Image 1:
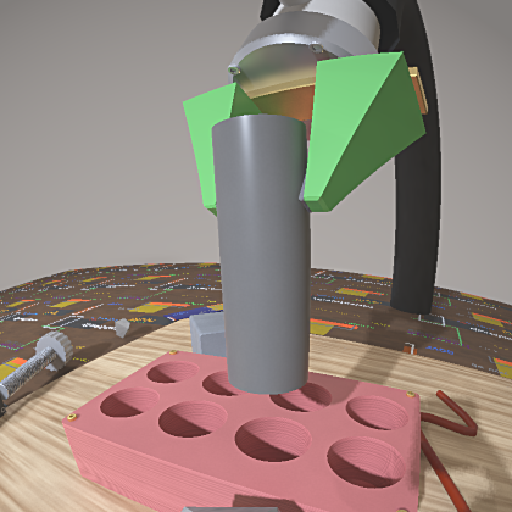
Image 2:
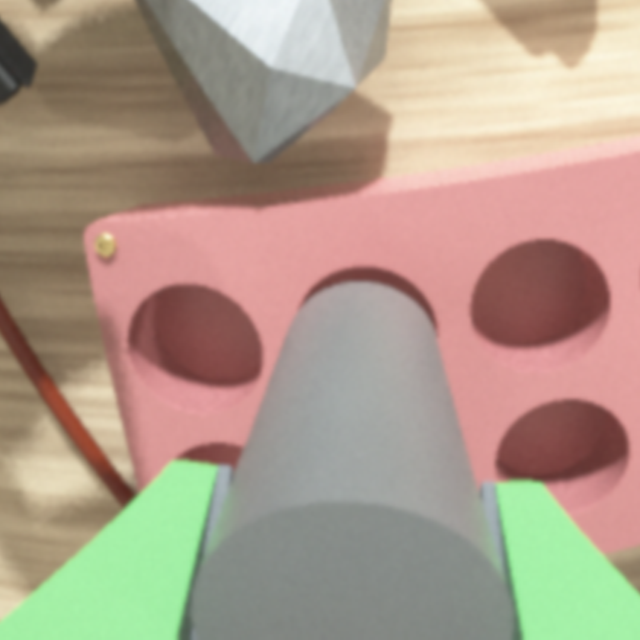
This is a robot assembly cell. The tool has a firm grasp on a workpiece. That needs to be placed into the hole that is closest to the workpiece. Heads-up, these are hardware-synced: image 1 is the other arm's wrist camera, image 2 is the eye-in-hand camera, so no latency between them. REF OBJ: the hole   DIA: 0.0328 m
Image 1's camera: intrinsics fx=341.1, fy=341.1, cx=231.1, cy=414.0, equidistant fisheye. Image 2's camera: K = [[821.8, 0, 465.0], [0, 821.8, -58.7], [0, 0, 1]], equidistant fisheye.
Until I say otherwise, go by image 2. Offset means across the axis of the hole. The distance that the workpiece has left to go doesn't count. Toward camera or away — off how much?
4.8 mm toward the camera.
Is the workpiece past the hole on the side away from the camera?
No
